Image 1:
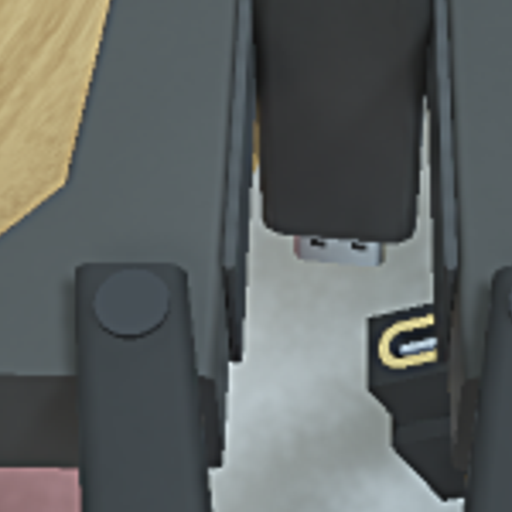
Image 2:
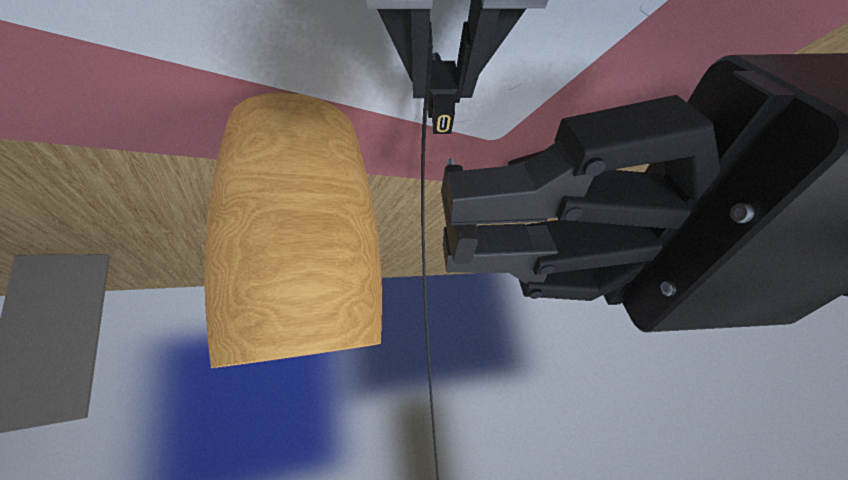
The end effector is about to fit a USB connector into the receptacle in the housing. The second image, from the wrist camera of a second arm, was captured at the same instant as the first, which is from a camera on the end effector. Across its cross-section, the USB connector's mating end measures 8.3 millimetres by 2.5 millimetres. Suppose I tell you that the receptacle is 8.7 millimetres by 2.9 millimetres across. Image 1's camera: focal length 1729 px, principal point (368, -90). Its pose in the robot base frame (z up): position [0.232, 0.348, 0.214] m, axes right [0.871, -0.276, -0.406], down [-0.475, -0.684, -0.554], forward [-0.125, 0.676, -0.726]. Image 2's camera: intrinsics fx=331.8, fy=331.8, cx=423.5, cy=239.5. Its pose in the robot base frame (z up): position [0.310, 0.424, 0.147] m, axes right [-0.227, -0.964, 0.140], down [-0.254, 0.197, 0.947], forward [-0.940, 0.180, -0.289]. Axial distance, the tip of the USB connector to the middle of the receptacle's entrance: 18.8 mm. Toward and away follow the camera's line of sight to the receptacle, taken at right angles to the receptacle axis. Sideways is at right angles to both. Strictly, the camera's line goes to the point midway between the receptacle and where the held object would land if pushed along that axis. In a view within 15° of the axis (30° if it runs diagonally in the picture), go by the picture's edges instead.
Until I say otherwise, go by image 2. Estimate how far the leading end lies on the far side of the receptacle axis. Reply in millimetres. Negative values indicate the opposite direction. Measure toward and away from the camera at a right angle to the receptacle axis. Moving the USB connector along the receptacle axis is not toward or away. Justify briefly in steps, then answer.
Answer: Image 2: leading end at (449, 167), receptacle at (443, 123)
Image 1: leading end at (340, 253), receptacle at (429, 338)
Let g be the gap along the axis, d the offset away from image 2's camera, and s the offset to the right in image 2
s ≈ 1.0 mm
In image 2 it looks 15.7 mm out along the axis: 0.81 g + 0.59 d = 15.7
In image 1 it looks -1.3 mm across the axis (right is positive): -0.9 d - 0.43 s = -1.3
Solving: g = 18.7 mm, d = 1.0 mm
Answer: 1.0
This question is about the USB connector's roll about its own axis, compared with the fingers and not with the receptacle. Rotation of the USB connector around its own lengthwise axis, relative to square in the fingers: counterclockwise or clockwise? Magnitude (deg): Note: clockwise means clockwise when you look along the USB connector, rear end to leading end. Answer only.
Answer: clockwise, 5 degrees
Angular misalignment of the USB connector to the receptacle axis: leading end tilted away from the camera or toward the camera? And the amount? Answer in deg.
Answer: away, 25 degrees
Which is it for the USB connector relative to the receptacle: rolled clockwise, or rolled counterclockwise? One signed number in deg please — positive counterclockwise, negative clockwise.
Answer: -5
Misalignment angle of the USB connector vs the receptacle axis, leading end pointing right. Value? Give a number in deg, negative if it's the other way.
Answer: -4
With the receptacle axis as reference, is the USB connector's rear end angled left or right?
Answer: right
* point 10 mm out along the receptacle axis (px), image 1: (387, 288)
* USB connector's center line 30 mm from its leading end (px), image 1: (342, 41)
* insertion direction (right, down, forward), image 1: [0.41, 0.63, 0.66]
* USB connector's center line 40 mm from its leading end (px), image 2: (464, 247)
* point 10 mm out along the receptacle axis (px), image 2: (445, 146)
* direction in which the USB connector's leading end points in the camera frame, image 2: [-0.06, -0.74, 0.67]
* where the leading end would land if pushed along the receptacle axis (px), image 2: (446, 124)
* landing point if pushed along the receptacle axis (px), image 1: (422, 350)
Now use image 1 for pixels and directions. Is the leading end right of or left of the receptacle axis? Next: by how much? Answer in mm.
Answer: left, 1.3 mm
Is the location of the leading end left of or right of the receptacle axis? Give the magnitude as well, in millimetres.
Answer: left, 1.3 mm
